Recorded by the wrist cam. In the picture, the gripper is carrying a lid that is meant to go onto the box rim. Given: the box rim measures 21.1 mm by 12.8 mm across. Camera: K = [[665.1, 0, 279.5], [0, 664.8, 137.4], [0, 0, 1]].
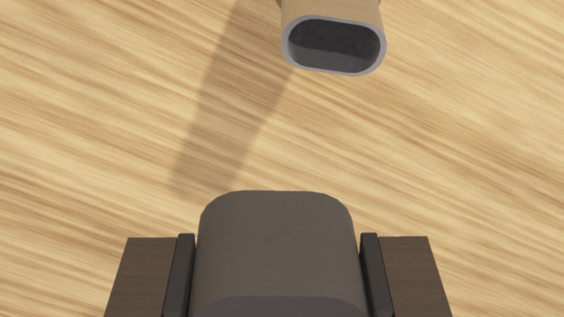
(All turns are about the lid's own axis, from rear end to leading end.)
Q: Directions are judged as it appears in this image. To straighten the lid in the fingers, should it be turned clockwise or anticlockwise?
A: anticlockwise
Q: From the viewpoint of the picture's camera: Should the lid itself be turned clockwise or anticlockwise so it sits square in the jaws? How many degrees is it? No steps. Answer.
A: 3° anticlockwise
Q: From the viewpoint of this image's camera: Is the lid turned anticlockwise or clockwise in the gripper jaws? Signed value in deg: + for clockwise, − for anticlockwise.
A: 3
